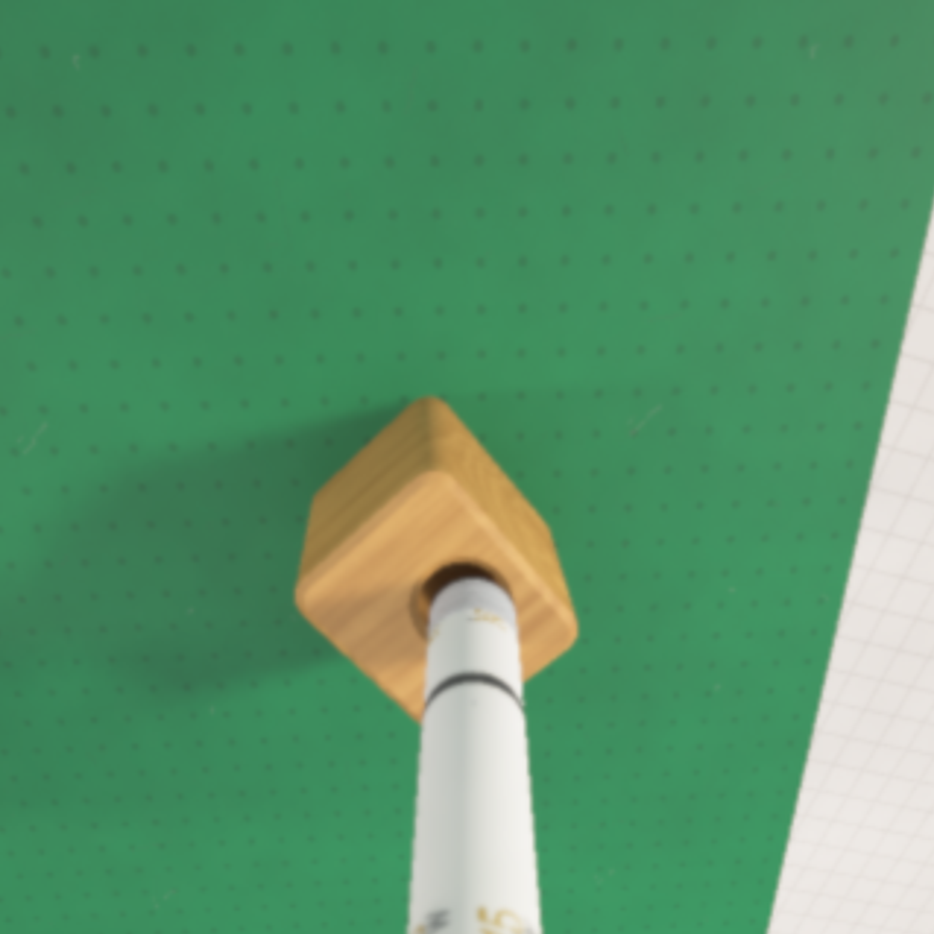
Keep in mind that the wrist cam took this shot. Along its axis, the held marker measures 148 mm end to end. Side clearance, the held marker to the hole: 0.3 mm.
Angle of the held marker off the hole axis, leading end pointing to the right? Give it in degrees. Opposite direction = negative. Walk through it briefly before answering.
Leading end at [472, 618]
50 mm back along its center line: [473, 743]
If it were straight, that would be at [488, 743]
The difference has a component of 15.0 px to the left
At about 5.57 px/mm, that's 15.0 / 5.57 = 2.7 mm
Its tail end leans asin(2.7 / 50) = 3° that way, so its leading end points to the right
Answer: +3
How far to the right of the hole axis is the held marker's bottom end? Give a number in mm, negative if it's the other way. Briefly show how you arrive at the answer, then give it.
Leading end at [472, 618], hole at [461, 606]
Gap along the axis ≈ 4.6 mm
Pushed straight in, it lands at [471, 608]
Its miss has a component of 9.9 px to the right
Scale that way ≈ 4.52 px/mm
Offset = 9.9 / 4.52 = 2.2 mm
Answer: +2.2
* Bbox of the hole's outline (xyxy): [418, 565, 504, 645]
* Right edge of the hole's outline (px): [504, 601]
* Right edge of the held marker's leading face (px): [510, 614]
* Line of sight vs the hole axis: 26°
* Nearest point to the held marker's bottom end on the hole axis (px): [462, 616]
